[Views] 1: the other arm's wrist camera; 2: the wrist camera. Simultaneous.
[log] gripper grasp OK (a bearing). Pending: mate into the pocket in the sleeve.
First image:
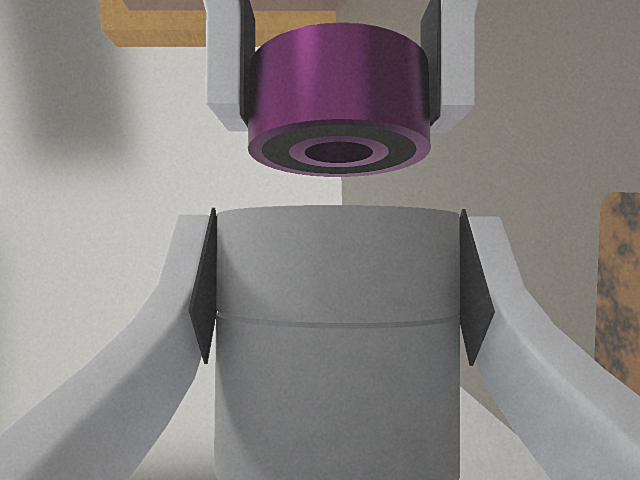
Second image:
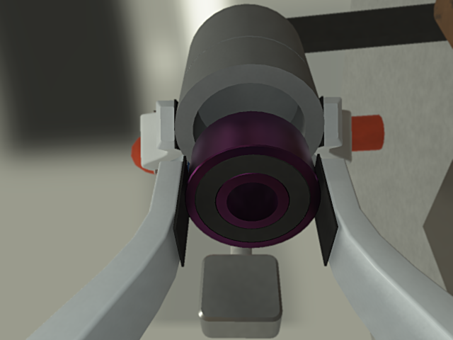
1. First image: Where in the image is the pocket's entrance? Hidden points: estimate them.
(337, 216)
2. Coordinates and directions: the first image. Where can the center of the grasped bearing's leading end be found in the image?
(338, 153)
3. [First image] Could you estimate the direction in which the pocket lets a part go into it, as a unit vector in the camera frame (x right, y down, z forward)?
[-0.01, 1.00, -0.03]
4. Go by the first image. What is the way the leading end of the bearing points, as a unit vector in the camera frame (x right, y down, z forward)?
[0.00, 0.99, -0.15]
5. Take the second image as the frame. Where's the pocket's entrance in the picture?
(248, 133)
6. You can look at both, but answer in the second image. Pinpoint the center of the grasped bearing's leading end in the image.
(250, 164)
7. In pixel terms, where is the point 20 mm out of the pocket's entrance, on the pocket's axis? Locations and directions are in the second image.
(251, 179)
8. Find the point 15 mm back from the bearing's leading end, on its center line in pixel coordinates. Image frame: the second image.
(252, 199)
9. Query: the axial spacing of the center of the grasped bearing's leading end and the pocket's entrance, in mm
11.7 mm
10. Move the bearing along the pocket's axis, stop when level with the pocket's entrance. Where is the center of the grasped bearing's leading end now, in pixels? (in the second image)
(248, 139)
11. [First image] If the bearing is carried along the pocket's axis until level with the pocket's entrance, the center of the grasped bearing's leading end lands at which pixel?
(338, 215)
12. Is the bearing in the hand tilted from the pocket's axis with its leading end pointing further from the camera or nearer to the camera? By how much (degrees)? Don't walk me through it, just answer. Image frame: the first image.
Nearer, 7 degrees
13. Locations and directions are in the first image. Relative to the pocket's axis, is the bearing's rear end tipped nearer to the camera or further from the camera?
Further
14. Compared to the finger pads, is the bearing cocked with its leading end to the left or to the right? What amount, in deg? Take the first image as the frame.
0 degrees
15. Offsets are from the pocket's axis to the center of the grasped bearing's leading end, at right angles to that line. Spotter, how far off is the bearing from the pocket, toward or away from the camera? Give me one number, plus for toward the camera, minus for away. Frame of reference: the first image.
+2.2 mm
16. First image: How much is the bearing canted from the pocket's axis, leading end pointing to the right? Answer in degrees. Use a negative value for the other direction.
0
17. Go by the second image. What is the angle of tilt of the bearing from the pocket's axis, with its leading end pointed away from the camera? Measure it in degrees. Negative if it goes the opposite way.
+7
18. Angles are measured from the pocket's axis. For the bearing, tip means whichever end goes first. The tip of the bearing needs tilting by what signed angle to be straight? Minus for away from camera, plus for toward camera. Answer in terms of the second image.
+7°
